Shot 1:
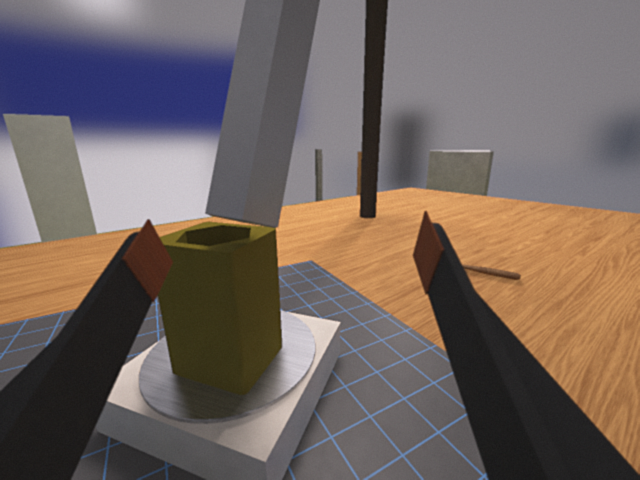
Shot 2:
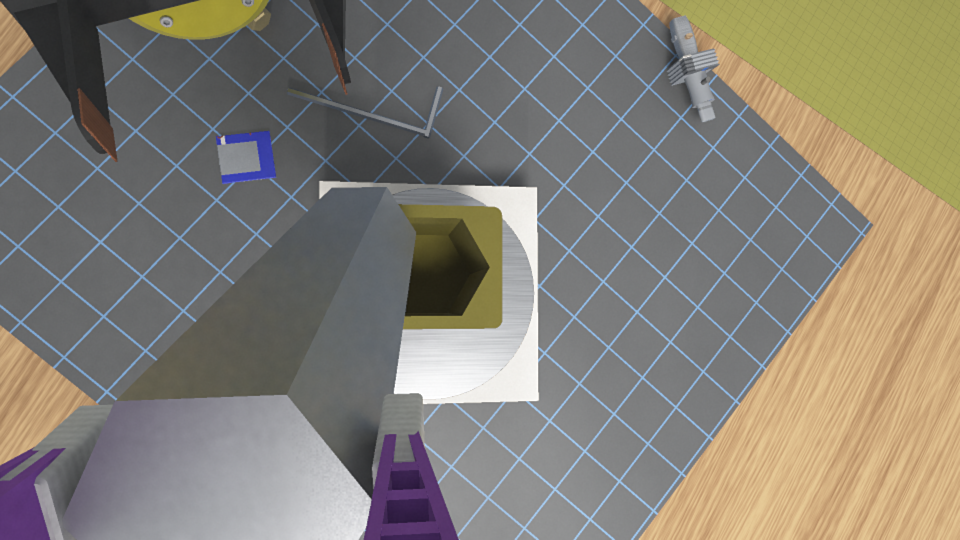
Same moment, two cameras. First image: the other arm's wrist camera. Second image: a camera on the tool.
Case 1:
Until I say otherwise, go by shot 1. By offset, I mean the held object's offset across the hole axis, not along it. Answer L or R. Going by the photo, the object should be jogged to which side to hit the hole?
L

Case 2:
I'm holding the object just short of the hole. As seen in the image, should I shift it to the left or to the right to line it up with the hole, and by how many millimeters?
To the left, 14.1 mm

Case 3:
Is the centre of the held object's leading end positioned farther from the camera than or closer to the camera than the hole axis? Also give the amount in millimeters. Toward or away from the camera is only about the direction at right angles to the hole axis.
closer, 24.8 mm

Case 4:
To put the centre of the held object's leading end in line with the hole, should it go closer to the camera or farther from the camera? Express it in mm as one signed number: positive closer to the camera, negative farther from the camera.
-24.8

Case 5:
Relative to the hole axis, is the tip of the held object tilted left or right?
left

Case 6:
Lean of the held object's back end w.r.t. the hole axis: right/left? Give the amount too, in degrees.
right, 16°

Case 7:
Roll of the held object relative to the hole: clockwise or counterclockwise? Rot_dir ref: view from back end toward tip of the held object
counterclockwise

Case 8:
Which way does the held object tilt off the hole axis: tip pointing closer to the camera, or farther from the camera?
closer

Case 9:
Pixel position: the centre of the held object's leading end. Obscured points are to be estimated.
(242, 221)

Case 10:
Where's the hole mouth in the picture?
(216, 234)

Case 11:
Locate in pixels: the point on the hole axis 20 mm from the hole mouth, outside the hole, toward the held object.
(211, 199)

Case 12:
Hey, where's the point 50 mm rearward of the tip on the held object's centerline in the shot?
(261, 122)

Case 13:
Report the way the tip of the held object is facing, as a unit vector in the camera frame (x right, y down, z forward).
[-0.18, 0.98, -0.02]

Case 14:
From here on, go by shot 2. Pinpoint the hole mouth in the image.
(433, 266)

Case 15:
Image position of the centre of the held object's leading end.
(362, 233)

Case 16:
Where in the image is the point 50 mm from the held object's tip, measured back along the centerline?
(339, 278)

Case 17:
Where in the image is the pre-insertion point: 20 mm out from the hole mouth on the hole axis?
(437, 263)

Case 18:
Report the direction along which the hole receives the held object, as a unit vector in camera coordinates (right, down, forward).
[-0.15, 0.05, 0.99]

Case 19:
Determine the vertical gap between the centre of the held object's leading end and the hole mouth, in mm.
12.0 mm

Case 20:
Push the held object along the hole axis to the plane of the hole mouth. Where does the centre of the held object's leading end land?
(364, 237)

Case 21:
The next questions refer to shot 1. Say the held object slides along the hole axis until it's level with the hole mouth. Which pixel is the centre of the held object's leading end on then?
(245, 244)

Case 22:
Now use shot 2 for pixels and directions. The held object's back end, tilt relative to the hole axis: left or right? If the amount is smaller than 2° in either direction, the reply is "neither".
left

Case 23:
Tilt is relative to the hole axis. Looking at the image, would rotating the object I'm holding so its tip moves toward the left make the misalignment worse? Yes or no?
No
